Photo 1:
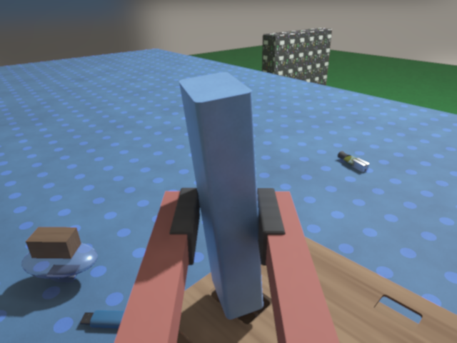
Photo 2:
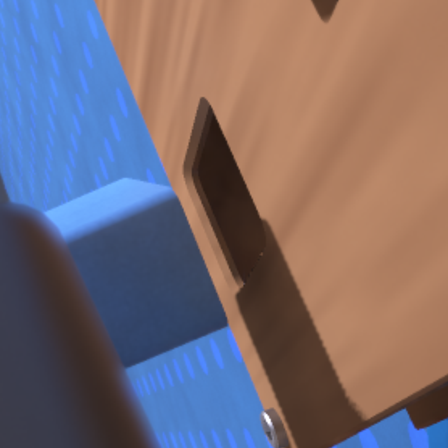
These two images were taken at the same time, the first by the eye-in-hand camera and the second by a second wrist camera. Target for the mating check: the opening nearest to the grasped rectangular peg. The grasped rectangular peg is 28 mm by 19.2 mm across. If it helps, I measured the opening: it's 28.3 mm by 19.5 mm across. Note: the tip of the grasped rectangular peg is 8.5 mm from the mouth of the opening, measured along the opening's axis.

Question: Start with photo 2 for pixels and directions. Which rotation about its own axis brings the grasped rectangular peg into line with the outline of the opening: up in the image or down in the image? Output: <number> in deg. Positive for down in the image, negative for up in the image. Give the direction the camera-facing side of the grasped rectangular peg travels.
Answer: -26
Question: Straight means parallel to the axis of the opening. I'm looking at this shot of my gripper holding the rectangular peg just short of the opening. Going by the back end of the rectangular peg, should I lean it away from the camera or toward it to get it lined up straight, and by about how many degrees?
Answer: Away from the camera, 2°
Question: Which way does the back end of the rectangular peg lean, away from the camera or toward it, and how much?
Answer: Toward the camera, 2 degrees.
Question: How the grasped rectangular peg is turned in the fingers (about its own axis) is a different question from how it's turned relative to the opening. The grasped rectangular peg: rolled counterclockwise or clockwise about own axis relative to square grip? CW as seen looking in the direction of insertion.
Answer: counterclockwise
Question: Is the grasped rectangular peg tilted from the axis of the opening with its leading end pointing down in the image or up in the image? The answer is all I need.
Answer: up
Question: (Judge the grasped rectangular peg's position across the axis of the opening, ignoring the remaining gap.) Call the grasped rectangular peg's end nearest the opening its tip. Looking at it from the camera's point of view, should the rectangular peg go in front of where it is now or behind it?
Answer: behind
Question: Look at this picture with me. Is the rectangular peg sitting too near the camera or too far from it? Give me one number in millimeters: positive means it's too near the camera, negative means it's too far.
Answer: +3 mm
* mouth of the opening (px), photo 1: (240, 297)
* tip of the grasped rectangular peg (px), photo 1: (236, 291)
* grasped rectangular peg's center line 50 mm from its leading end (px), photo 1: (227, 215)
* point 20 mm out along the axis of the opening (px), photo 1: (239, 269)
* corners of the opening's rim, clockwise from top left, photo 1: (208, 293), (233, 273), (272, 301), (247, 324)
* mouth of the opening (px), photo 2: (219, 202)
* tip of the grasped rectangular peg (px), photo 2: (171, 246)
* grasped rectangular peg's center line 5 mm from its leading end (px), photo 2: (137, 261)
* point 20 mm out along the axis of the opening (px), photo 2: (79, 248)
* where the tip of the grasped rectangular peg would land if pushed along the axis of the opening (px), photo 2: (233, 226)
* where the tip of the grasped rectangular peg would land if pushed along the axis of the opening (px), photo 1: (236, 303)
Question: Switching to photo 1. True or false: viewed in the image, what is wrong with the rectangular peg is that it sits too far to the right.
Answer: False
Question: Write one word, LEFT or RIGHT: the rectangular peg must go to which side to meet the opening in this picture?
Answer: RIGHT
